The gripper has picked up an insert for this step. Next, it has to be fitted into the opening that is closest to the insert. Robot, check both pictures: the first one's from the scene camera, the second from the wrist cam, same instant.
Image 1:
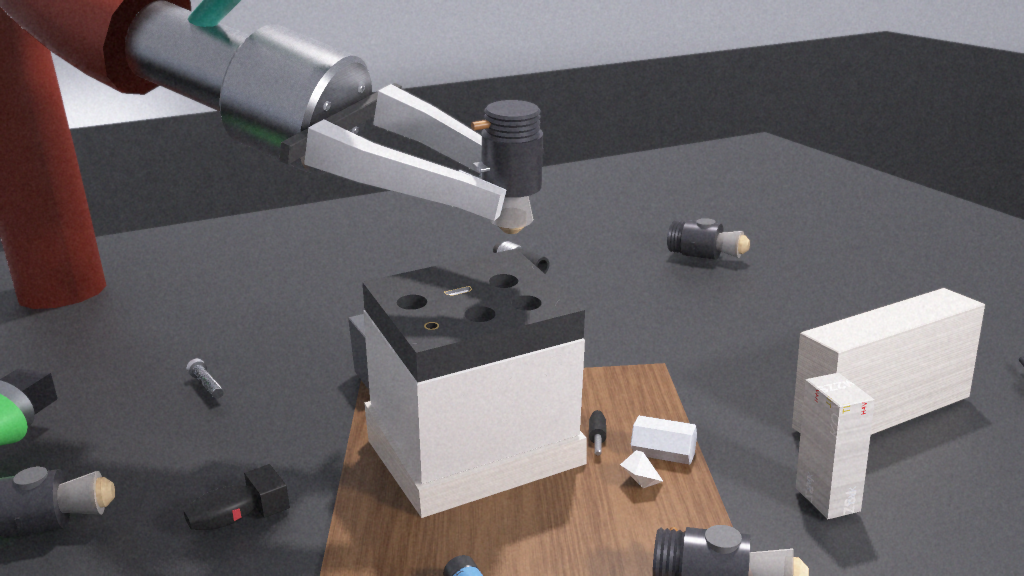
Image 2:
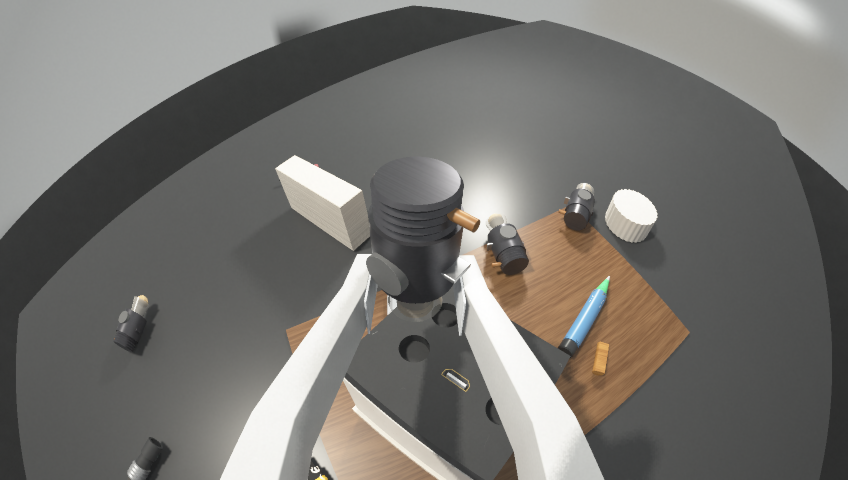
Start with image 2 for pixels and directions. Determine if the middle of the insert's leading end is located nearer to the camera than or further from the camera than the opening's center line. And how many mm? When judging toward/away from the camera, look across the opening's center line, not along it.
4 mm further

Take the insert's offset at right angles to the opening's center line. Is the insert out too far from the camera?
Yes
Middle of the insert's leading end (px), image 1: (511, 230)
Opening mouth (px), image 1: (503, 280)
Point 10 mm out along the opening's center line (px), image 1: (503, 264)
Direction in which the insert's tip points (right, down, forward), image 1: [-0.01, 0.88, 0.48]
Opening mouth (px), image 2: (414, 348)
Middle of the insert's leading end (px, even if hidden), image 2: (415, 307)
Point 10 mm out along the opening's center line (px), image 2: (414, 339)
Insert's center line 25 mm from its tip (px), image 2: (415, 271)
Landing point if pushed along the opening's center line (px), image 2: (414, 341)
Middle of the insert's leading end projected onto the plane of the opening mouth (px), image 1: (510, 282)
